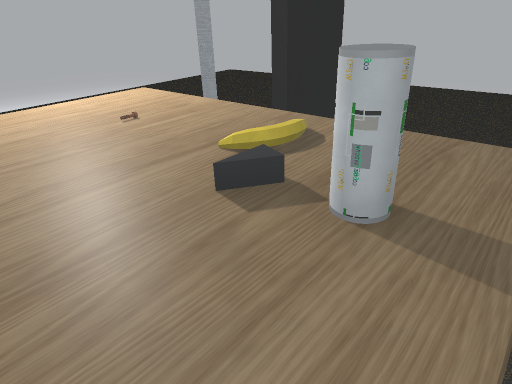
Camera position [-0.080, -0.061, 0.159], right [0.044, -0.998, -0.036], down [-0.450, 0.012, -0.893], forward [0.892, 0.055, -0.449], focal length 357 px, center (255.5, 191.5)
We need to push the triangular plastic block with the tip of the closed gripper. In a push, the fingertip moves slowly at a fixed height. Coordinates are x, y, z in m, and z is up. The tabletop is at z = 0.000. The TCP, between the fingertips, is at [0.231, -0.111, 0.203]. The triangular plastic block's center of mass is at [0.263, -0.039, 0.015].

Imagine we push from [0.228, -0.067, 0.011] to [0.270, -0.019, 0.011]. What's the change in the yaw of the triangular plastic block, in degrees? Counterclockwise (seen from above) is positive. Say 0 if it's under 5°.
-37
